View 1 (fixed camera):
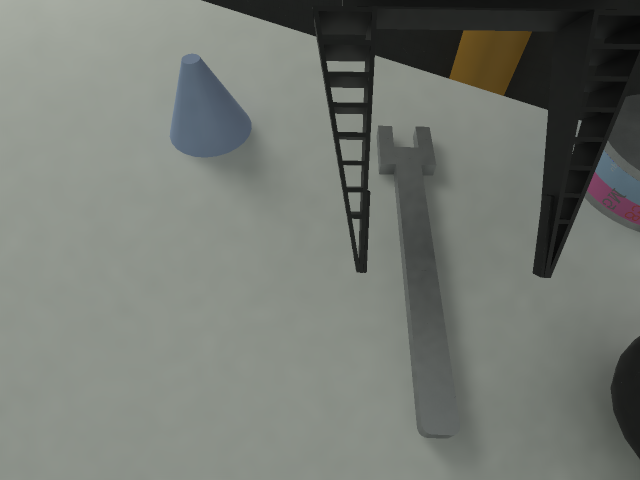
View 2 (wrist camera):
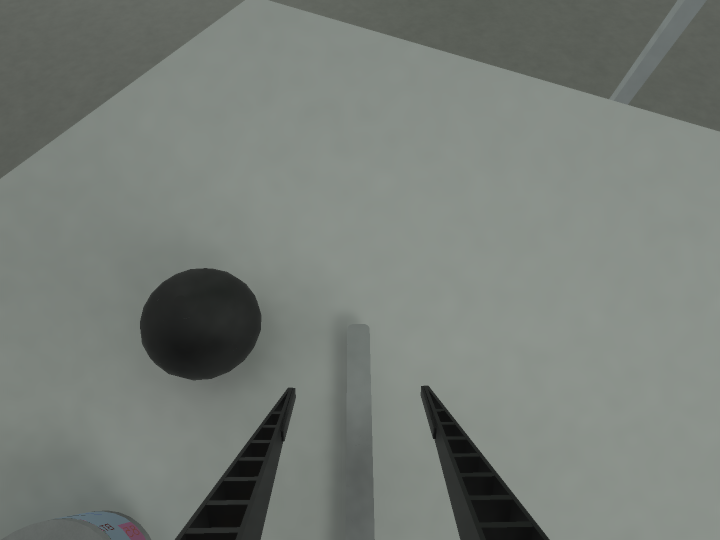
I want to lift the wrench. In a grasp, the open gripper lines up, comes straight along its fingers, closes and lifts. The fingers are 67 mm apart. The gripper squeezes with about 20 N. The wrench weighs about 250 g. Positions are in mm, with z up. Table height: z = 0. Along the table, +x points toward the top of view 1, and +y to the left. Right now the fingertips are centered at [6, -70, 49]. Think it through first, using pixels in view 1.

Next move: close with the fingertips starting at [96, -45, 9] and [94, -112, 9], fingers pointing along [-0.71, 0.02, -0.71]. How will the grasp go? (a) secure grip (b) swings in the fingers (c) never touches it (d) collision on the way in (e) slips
Open fingertips: [362, 177] and [472, 179]
Their height above the table: 9 mm
Way in: clear.
The fingers overlap it by 4 mm from their tips.
Width at the pads: 15 mm
Once gripped, the pads press on it head-on.
Weight: about 250 g
Center of mass: [414, 233]
The pads can hold that.
Answer: a
